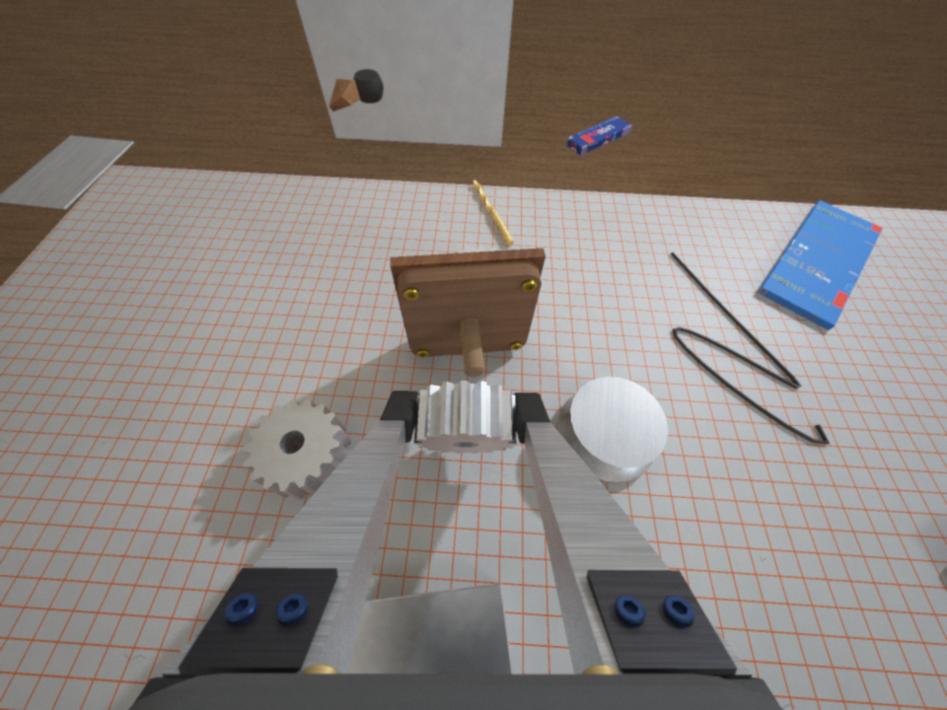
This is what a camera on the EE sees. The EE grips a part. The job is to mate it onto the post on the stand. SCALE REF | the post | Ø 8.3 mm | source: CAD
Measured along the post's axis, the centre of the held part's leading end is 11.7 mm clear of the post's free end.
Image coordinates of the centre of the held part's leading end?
x=466, y=397
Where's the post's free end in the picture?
x=475, y=373
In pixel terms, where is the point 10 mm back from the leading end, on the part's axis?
x=465, y=423
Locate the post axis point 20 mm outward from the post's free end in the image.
x=480, y=419
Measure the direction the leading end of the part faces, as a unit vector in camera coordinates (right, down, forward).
[0.01, -0.91, 0.41]
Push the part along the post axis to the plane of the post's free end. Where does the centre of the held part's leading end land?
x=463, y=371
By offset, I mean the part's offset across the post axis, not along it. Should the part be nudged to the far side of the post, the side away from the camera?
Yes
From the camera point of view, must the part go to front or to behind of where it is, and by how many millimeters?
To behind, 3.1 mm
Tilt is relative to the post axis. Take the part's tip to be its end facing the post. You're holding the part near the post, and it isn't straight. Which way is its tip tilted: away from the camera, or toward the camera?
toward
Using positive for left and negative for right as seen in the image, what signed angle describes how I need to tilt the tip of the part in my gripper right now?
6.5°
